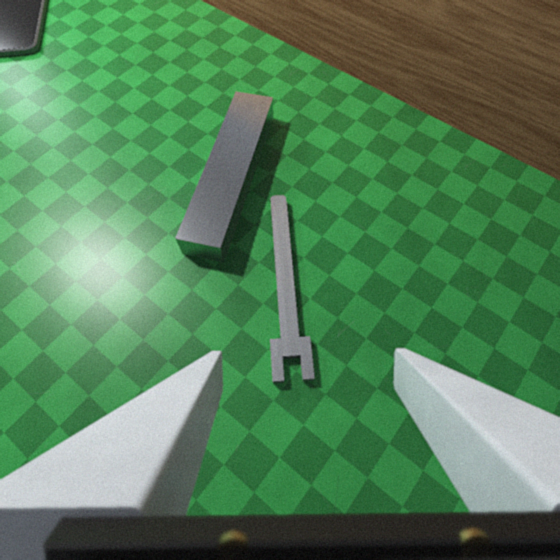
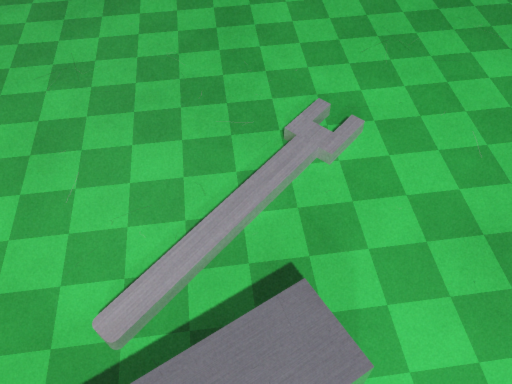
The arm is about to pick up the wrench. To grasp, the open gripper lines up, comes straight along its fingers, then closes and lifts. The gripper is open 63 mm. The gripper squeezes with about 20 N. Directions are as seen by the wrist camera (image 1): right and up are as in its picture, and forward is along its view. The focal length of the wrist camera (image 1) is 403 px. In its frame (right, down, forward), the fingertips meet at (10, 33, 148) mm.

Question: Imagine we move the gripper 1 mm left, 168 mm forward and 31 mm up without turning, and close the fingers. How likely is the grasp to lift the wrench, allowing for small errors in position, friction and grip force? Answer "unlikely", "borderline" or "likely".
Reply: borderline

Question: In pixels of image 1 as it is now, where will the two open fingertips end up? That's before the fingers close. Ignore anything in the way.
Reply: (251, 283) and (331, 282)

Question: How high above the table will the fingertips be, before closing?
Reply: 11 mm

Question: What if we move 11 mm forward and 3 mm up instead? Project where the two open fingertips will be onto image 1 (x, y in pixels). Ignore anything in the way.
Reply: (226, 357) and (386, 355)

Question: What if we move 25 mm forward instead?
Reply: (230, 357) and (377, 355)

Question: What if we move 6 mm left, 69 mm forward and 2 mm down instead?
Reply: (230, 345) and (347, 344)

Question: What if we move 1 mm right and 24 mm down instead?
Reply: (224, 436) and (396, 434)

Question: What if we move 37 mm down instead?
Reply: (222, 470) and (394, 468)

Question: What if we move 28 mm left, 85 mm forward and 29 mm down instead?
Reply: (194, 387) and (303, 386)

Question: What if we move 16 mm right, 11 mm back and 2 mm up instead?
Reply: (264, 372) and (449, 370)

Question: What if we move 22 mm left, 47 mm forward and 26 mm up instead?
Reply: (191, 294) and (322, 292)
